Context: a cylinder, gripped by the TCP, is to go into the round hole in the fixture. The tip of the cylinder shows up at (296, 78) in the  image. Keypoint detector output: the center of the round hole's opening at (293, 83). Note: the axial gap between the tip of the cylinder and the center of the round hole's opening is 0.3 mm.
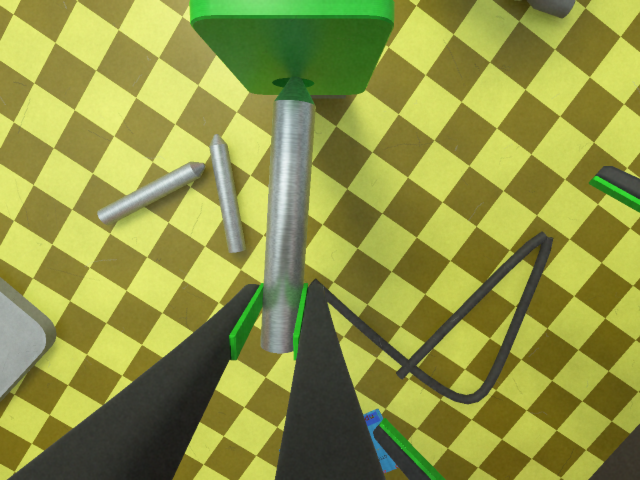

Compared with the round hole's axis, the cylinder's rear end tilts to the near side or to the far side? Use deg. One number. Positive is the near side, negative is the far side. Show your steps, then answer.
Tip at (296, 78)
50 mm back along its center line: (285, 251)
If it were straight, that would be at (298, 251)
The difference has a component of 0.5 px to the near side
At about 0.63 px/mm, that's 0.5 / 0.63 = 0.8 mm
Its rear end leans asin(0.8 / 50) = 1° that way, so its tip points to the far side
Answer: 1
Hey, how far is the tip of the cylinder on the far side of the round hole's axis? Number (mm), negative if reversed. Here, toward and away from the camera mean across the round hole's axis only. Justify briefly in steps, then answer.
Tip at (296, 78), round hole at (293, 83)
Gap along the axis ≈ 0.3 mm
Pushed straight in, it lands at (296, 77)
Its miss has a component of 6.2 px to the near side
Scale that way ≈ 0.89 px/mm
Offset = 6.2 / 0.89 = 7.0 mm
Answer: -7.0
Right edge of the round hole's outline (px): (314, 83)
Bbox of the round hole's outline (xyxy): [272, 77, 314, 88]
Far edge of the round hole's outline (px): (293, 88)
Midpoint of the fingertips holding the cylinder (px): (284, 291)
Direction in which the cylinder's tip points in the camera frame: [0.08, -0.99, -0.14]
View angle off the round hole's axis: 77 degrees
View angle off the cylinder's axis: 75 degrees
